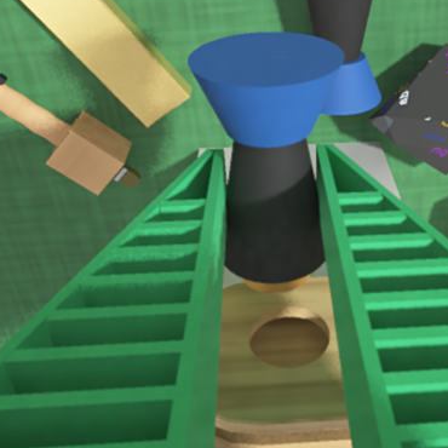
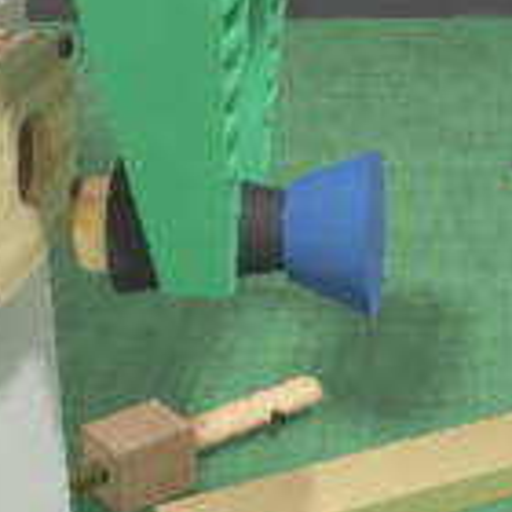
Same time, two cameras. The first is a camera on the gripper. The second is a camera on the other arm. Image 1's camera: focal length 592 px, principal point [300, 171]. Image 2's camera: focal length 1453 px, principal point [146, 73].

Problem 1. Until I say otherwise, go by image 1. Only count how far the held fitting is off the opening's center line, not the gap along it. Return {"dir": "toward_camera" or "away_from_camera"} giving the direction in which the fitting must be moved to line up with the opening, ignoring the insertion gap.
{"dir": "toward_camera"}
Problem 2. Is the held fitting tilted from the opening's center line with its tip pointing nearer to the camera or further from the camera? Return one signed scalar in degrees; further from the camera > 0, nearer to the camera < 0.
0
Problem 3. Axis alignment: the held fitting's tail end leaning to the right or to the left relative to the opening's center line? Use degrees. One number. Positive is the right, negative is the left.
0
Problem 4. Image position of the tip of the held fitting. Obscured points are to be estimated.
[275, 269]
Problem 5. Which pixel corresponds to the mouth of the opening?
[289, 335]
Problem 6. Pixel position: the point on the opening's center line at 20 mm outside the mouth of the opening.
[286, 257]
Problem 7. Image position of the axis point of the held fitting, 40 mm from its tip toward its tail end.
[267, 92]
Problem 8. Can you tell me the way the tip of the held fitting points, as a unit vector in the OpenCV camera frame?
[0.01, 0.86, 0.52]
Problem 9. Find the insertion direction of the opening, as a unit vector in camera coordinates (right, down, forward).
[0.01, 0.86, 0.52]
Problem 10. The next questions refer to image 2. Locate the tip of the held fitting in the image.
[88, 222]
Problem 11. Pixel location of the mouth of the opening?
[33, 160]
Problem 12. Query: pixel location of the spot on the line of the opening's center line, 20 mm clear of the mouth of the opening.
[153, 163]
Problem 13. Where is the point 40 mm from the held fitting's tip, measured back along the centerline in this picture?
[334, 232]
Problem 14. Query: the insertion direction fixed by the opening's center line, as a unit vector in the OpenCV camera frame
[-0.96, -0.01, 0.27]
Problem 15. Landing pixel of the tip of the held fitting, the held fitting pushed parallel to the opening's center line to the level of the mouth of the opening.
[43, 221]
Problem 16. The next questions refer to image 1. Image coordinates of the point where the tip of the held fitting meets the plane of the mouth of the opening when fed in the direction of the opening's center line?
[276, 296]
